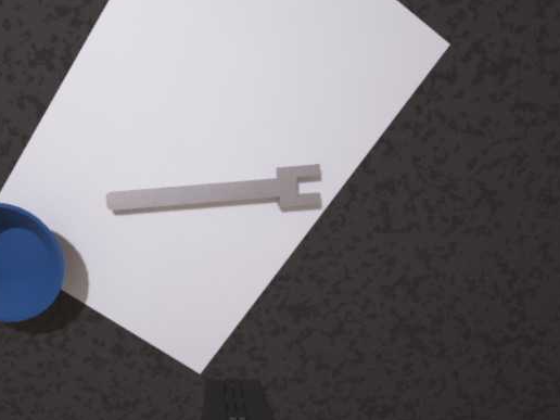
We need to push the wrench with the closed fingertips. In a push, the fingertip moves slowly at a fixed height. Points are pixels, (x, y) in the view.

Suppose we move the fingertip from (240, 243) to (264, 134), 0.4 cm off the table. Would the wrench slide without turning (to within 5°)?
No
